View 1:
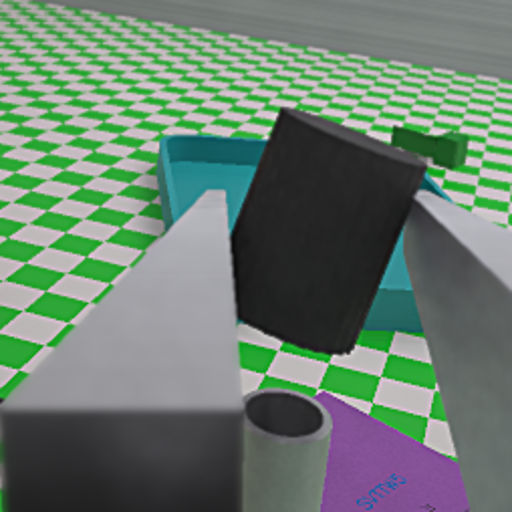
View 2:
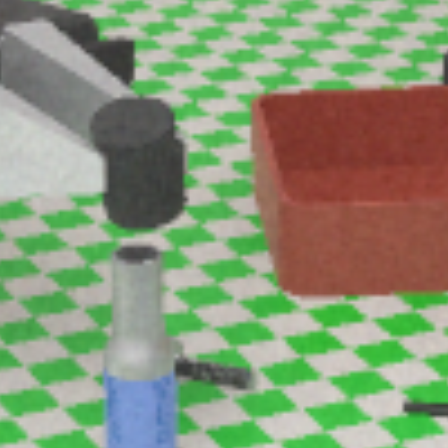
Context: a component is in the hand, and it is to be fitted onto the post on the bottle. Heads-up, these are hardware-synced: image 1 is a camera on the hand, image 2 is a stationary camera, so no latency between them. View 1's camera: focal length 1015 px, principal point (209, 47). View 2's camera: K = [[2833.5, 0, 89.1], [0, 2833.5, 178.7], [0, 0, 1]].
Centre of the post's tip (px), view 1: (284, 413)
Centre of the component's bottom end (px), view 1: (281, 316)
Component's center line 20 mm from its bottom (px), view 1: (339, 171)
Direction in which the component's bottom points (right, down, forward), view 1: [-0.36, 0.93, 0.06]
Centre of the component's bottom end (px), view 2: (145, 204)
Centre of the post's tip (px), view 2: (136, 253)
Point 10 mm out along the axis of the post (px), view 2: (135, 214)
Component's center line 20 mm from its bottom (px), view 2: (134, 137)
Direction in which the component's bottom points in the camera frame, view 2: [0.14, 0.78, 0.61]
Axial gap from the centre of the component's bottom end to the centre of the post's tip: 13 mm
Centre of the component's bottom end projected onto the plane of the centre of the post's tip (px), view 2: (147, 253)
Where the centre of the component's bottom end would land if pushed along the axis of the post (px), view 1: (269, 405)
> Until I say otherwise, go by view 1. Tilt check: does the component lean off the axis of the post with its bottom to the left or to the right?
Left
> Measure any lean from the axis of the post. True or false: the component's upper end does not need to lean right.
true
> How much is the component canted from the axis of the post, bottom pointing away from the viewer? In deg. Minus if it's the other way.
-10
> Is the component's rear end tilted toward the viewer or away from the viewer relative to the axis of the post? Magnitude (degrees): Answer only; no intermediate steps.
Away, 10°
